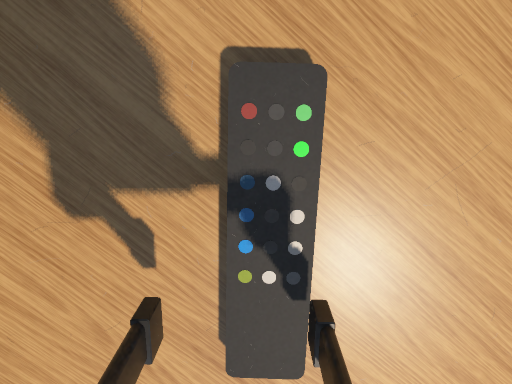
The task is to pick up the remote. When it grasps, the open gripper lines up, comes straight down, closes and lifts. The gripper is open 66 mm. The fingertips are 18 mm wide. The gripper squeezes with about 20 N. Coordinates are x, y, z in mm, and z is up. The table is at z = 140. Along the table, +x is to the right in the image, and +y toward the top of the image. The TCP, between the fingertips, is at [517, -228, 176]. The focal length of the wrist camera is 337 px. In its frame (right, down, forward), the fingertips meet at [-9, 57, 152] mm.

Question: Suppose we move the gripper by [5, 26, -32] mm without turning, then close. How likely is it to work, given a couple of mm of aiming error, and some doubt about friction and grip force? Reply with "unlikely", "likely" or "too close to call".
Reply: too close to call

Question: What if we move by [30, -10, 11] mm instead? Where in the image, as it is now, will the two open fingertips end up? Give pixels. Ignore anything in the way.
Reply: [227, 354] and [383, 356]

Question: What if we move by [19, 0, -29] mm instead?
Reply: [212, 285] and [336, 287]

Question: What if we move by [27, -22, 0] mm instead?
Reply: [223, 359] and [365, 361]

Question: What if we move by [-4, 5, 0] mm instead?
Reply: [153, 307] and [300, 309]

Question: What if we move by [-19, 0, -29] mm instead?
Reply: [141, 284] and [264, 286]
